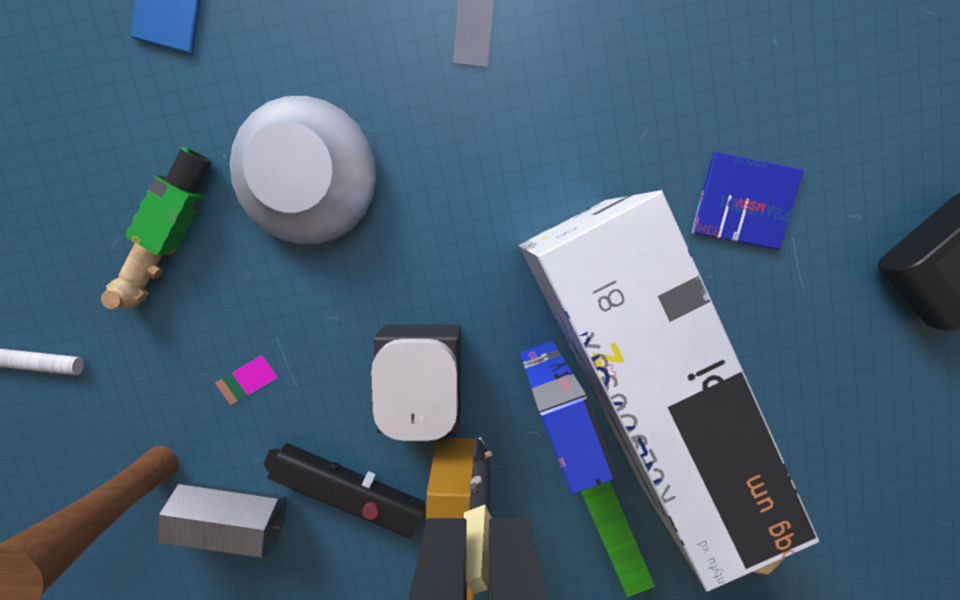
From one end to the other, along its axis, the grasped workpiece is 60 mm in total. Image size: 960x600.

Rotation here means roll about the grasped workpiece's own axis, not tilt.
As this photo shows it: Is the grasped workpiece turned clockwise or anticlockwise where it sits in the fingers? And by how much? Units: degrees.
Anticlockwise, 24°

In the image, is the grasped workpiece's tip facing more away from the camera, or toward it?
Away
